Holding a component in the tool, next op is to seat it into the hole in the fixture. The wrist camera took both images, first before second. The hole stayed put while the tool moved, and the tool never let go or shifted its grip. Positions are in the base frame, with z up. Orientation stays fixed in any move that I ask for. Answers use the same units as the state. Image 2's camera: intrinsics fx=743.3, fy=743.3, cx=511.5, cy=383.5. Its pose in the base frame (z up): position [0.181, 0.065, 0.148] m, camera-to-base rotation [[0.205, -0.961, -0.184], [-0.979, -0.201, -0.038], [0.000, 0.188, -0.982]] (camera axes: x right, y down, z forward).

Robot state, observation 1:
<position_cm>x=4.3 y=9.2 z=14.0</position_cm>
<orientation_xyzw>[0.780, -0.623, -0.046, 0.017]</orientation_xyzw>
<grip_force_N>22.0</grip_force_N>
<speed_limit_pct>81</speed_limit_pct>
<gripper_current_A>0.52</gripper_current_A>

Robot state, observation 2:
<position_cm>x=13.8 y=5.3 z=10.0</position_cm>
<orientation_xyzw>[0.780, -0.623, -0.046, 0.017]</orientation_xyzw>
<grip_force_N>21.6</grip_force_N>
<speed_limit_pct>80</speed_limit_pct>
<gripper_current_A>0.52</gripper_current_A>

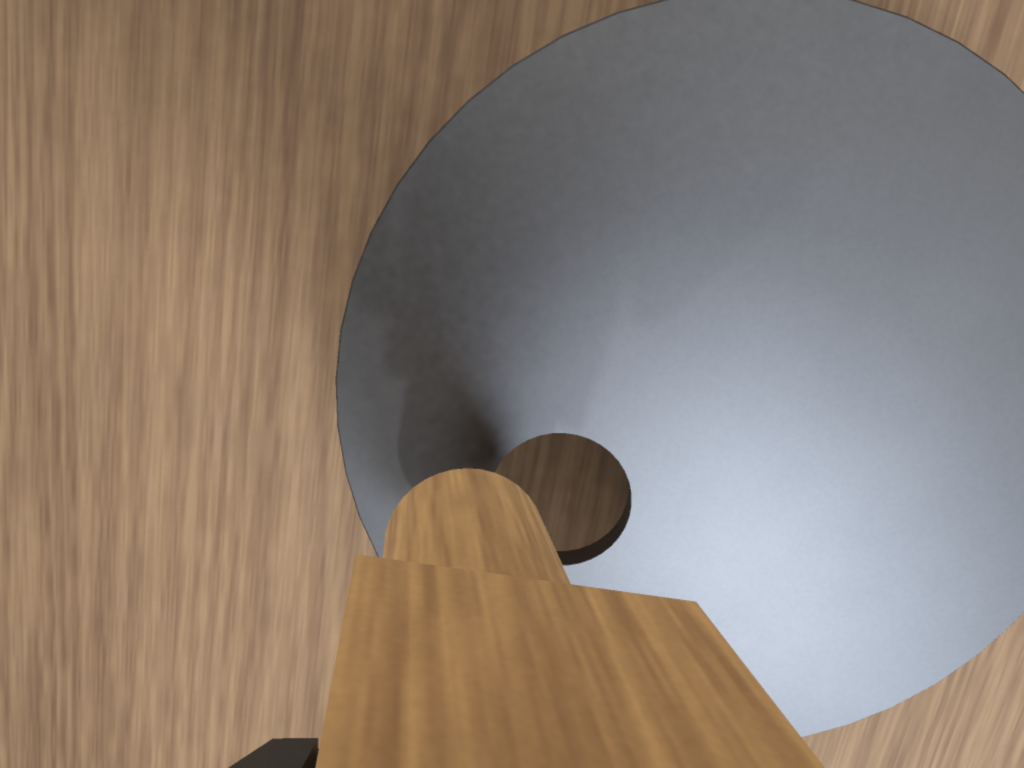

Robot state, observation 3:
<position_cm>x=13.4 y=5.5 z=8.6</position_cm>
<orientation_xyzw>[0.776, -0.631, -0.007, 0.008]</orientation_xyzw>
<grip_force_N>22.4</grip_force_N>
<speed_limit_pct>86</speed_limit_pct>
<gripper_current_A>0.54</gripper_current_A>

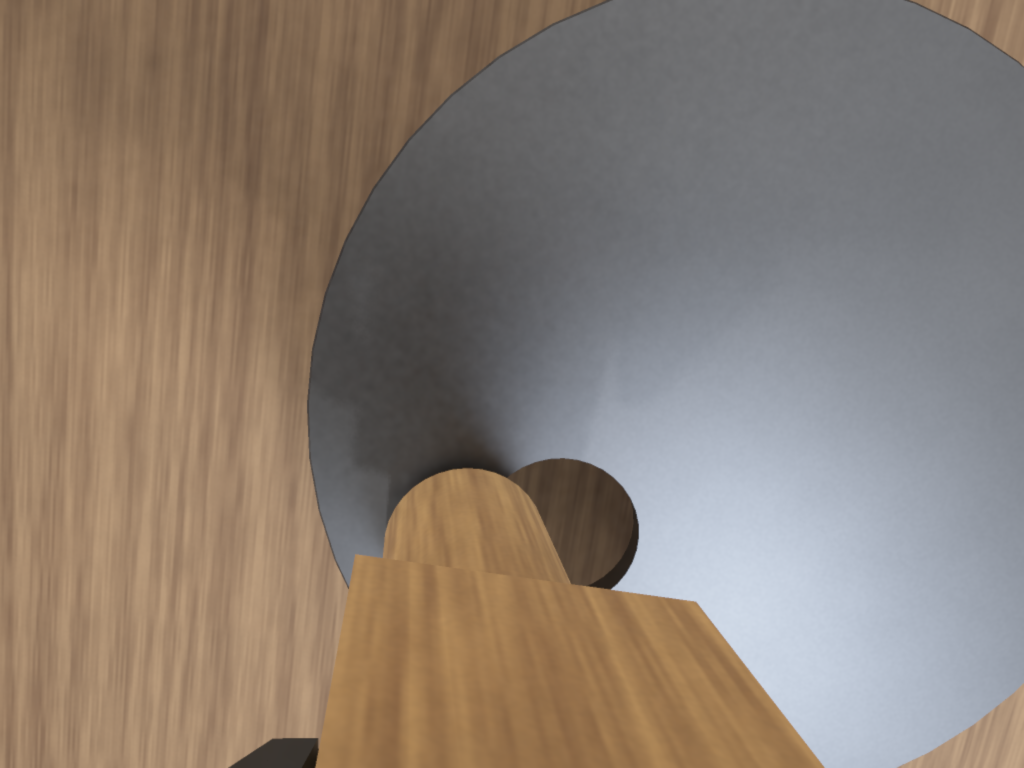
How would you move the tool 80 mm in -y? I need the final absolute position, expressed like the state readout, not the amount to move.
x=13.4 y=-2.5 z=8.6

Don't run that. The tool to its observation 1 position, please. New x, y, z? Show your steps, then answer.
Now at x=13.4 y=5.5 z=8.6
Move by x=-9.1 y=3.7 z=5.4
x: 13.4 - 9.1 = 4.3
y: 5.5 + 3.7 = 9.2
z: 8.6 + 5.4 = 14.0
So: x=4.3 y=9.2 z=14.0
